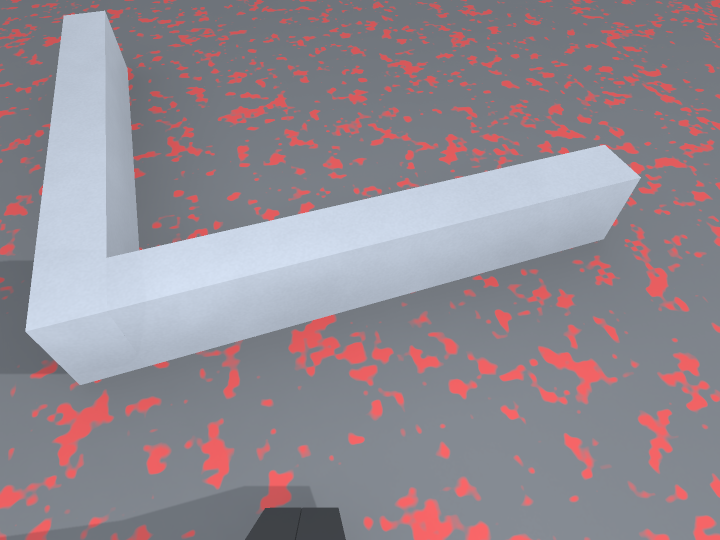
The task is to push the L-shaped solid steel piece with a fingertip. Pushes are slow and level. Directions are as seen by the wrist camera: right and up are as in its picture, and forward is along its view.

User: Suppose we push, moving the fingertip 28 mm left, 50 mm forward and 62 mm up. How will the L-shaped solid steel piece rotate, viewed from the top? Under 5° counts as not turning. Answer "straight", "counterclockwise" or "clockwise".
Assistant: straight

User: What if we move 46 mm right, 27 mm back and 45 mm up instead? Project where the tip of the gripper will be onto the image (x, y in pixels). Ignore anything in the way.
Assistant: (613, 312)
